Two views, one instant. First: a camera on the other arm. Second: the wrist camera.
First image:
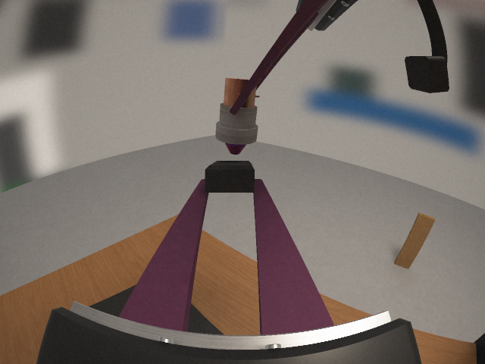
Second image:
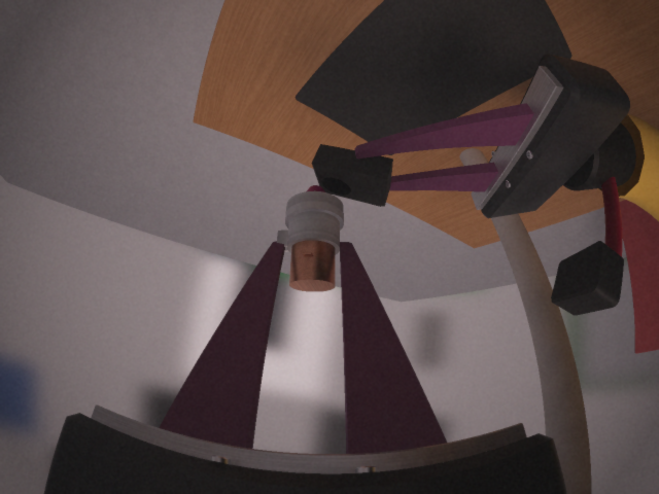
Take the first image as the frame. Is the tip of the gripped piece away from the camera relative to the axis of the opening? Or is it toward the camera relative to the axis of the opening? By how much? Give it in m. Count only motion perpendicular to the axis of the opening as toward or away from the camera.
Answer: 0.0094 m away
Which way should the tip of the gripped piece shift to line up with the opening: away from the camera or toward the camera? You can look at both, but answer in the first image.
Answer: toward
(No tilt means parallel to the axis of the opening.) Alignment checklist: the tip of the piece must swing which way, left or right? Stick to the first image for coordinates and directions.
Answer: right
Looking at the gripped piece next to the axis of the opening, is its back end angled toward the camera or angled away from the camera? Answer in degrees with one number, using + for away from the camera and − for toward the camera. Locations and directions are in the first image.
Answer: -20
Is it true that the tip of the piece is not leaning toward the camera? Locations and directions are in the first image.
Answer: Yes
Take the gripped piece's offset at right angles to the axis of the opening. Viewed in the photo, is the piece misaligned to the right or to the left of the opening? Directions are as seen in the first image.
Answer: Right
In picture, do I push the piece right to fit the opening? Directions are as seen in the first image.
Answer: No
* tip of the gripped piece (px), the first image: x=234, y=152
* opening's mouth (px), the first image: x=230, y=161
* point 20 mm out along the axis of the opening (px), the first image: x=230, y=133
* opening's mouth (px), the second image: x=336, y=186
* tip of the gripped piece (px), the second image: x=315, y=189
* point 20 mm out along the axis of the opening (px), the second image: x=324, y=217
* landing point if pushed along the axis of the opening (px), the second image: x=319, y=180
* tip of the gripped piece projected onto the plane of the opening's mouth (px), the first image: x=234, y=160
